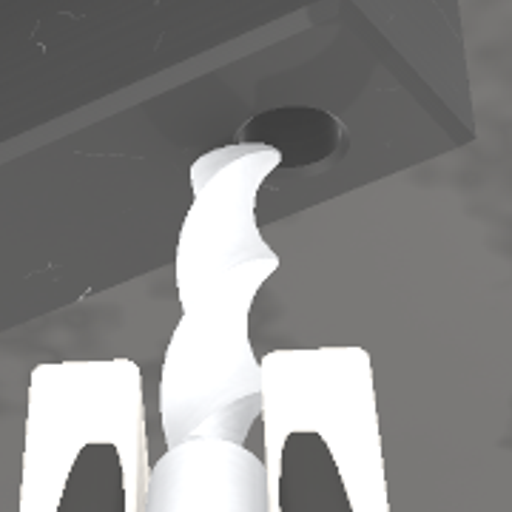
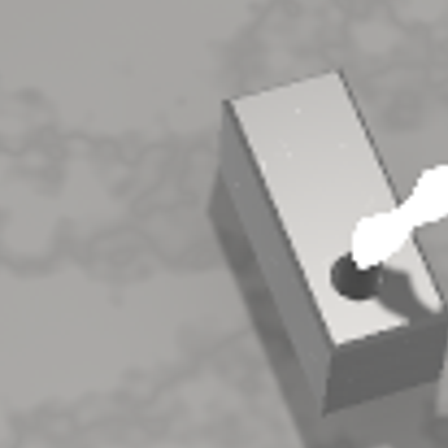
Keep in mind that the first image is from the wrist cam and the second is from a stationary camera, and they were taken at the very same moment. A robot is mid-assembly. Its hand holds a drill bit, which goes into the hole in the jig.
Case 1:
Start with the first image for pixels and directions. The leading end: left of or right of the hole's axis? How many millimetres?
left, 5.2 mm

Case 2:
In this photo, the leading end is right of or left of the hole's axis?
left

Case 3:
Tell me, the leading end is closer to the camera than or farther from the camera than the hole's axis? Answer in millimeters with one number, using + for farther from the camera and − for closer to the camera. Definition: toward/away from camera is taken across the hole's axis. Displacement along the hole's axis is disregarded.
+0.3

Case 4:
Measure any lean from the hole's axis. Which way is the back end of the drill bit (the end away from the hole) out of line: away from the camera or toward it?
Toward it

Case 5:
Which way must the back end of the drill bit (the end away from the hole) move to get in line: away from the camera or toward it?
Away from the camera

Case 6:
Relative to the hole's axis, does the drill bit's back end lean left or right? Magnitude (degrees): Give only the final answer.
left, 3°
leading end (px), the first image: (235, 164)
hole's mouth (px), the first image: (291, 143)
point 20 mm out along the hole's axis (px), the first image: (304, 326)
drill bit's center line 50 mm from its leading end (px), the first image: (212, 454)
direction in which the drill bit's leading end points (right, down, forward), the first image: [0.03, -0.45, 0.89]
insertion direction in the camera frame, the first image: [-0.04, -0.82, 0.58]
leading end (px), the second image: (361, 248)
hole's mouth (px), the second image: (358, 276)
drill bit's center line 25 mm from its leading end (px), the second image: (435, 193)
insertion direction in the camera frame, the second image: [-0.03, 0.50, 0.87]
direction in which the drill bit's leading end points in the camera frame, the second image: [-0.50, 0.40, 0.77]
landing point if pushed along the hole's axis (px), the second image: (360, 253)
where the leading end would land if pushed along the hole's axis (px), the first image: (234, 149)
